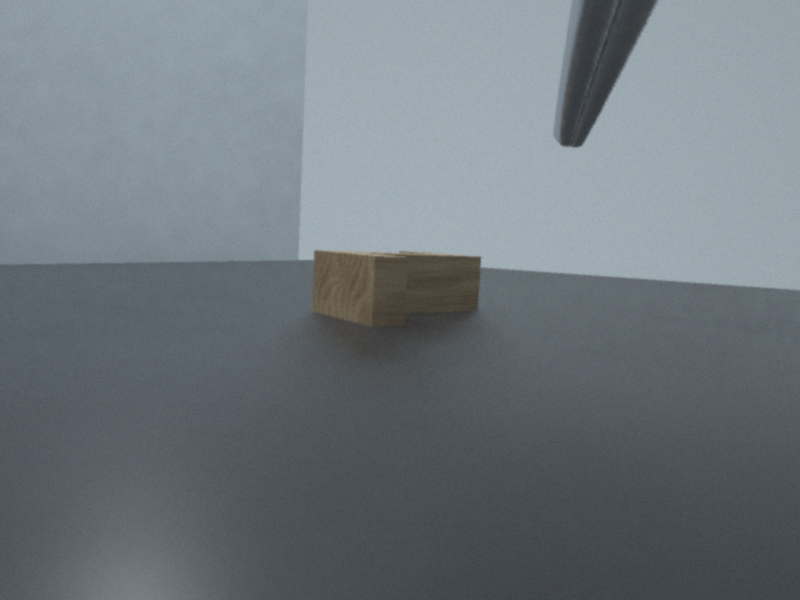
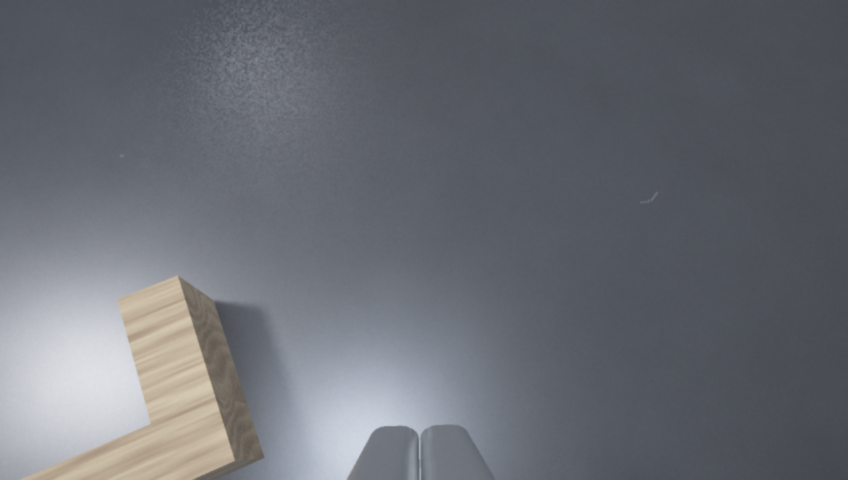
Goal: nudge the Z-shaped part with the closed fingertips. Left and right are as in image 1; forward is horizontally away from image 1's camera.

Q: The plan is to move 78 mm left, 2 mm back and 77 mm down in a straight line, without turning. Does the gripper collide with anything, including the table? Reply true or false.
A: true
